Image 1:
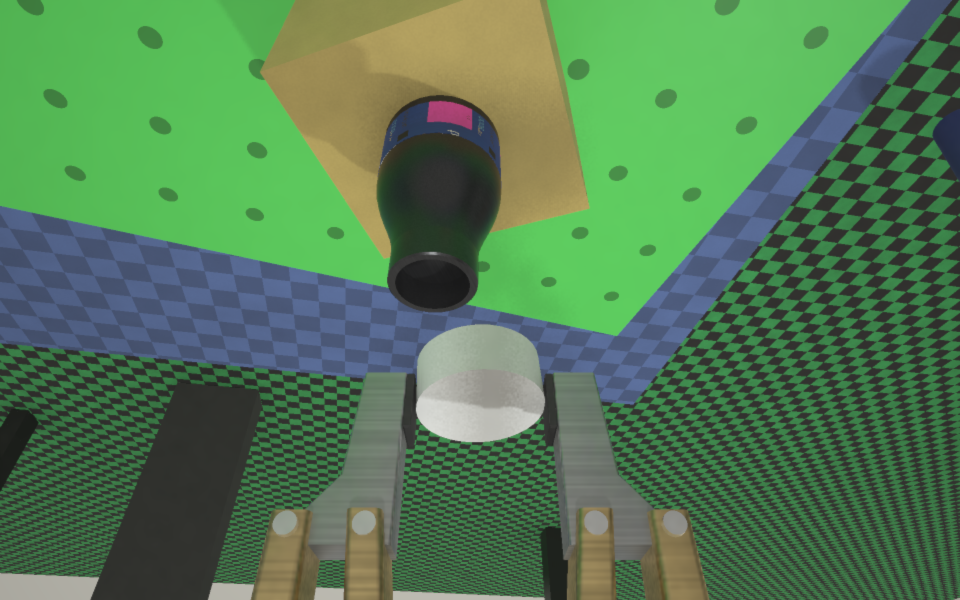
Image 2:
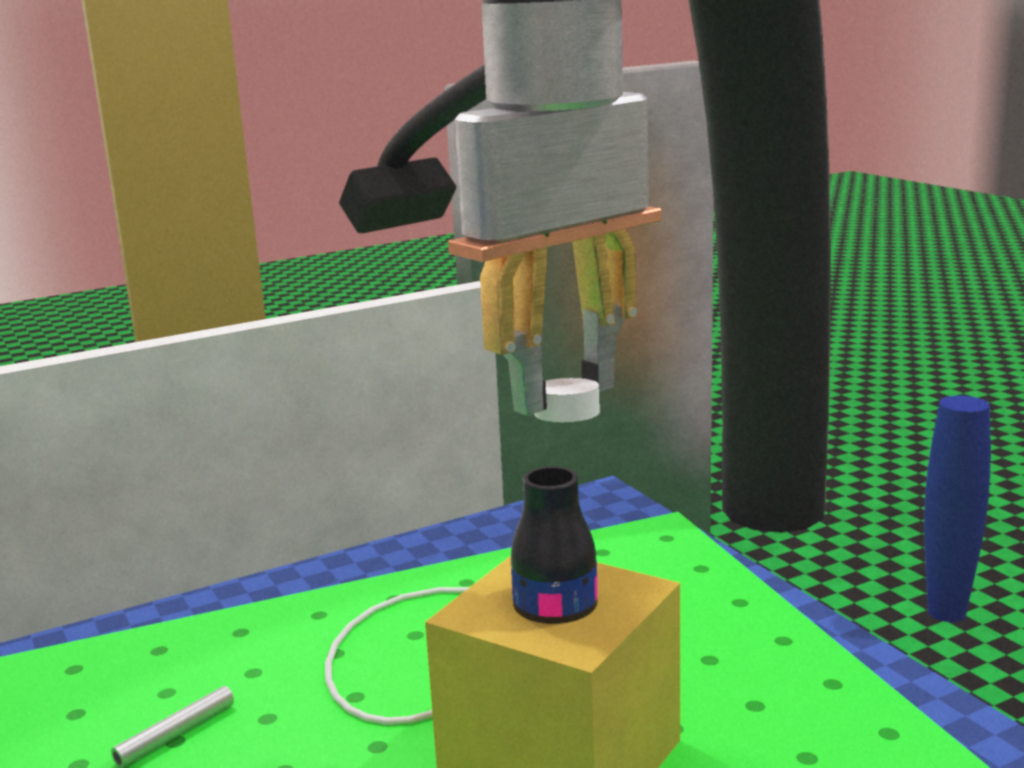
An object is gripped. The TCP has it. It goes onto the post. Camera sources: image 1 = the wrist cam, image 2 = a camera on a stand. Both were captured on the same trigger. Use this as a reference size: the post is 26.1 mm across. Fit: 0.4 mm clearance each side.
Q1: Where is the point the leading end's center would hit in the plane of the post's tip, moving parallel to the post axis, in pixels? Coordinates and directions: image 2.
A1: (568, 468)
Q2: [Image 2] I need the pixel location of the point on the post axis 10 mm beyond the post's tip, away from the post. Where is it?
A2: (549, 457)
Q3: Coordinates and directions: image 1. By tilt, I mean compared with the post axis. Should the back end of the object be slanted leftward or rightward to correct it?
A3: It should be slanted leftward.
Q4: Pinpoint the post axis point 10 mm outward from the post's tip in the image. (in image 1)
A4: (430, 312)
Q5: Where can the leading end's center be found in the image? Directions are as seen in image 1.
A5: (477, 363)
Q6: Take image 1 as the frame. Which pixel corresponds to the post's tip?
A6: (432, 285)
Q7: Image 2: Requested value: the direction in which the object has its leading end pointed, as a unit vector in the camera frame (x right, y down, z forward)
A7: [0.05, 0.97, 0.24]
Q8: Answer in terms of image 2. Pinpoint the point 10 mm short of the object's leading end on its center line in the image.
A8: (566, 392)
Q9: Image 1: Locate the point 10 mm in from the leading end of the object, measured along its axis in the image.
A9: (480, 397)
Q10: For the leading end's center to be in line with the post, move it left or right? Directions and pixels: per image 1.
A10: left
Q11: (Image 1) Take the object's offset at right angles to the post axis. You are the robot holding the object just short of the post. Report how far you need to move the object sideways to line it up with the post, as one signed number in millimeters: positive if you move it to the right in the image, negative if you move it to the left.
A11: -12.9 mm
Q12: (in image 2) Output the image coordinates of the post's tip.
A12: (550, 476)
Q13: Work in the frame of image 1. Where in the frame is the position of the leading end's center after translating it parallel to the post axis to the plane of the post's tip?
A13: (478, 281)
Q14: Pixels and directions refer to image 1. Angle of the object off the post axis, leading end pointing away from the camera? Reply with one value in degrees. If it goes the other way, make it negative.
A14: 4.5
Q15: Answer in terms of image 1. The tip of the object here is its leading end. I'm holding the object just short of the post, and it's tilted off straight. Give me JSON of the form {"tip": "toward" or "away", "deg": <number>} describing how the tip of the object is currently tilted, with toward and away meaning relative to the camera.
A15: {"tip": "away", "deg": 4.5}
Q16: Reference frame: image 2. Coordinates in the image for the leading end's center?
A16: (566, 413)
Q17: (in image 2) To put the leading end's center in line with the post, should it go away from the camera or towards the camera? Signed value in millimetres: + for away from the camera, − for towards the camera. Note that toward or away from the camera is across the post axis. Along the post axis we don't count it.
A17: -9.6
